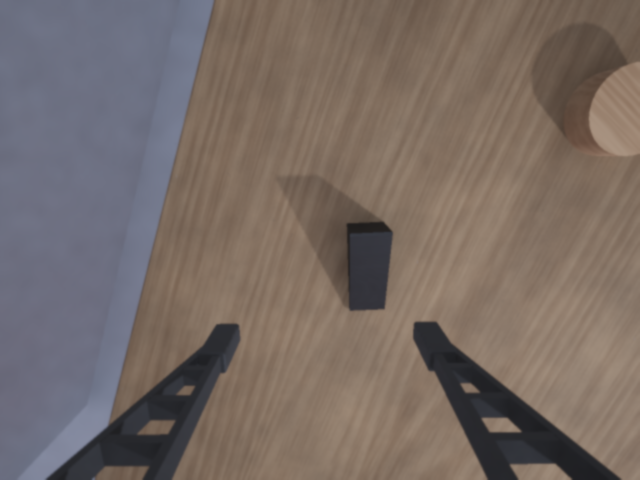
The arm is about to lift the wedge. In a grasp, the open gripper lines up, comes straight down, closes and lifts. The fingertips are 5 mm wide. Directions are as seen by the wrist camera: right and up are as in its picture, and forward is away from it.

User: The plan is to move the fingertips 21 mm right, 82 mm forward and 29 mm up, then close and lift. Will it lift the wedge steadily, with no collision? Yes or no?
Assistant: No

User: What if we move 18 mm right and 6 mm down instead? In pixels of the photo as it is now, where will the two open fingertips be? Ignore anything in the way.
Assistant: (287, 347) and (459, 345)

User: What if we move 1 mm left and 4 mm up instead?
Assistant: (238, 323) and (410, 321)

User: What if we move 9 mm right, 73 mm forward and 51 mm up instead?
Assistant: (283, 215) and (395, 213)

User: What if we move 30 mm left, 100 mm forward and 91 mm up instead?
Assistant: (230, 159) and (329, 158)

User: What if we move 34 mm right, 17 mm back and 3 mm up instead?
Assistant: (327, 335) and (525, 333)

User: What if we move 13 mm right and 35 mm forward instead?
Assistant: (282, 313) and (420, 311)

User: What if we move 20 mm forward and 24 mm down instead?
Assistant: (250, 372) and (400, 371)

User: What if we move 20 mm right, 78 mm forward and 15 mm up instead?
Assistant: (300, 274) and (410, 272)
